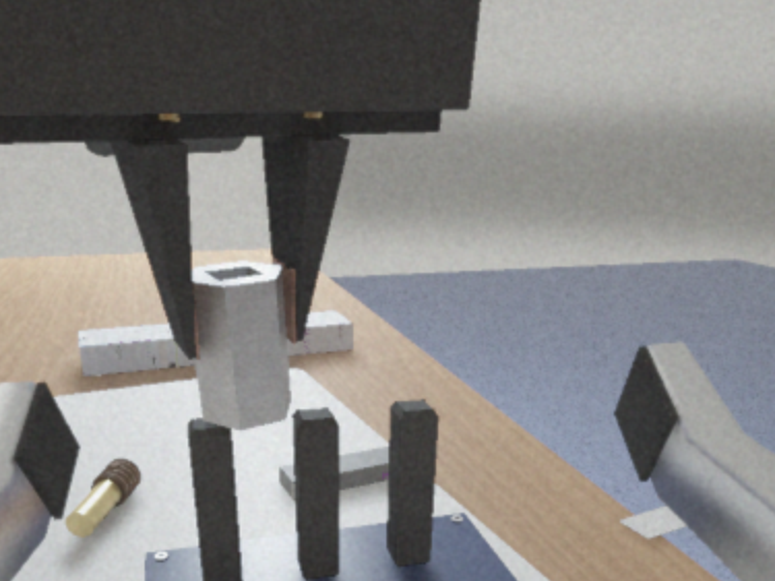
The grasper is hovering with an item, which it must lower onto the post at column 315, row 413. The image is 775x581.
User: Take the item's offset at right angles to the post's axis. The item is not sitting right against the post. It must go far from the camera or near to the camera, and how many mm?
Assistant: Far from the camera, by 4 mm.
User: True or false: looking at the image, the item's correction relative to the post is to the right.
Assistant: True
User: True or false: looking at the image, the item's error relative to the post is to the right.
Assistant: False
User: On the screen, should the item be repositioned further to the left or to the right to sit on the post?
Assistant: It should be repositioned further to the right.
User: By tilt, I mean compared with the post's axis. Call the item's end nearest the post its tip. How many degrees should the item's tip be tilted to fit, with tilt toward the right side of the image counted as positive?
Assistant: -2°
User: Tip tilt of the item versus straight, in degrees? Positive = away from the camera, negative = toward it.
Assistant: +3°
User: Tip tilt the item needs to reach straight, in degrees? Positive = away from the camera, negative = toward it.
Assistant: -3°
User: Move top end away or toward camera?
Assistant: away
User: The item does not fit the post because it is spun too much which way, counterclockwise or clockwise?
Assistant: counterclockwise
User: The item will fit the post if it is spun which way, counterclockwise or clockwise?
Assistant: clockwise
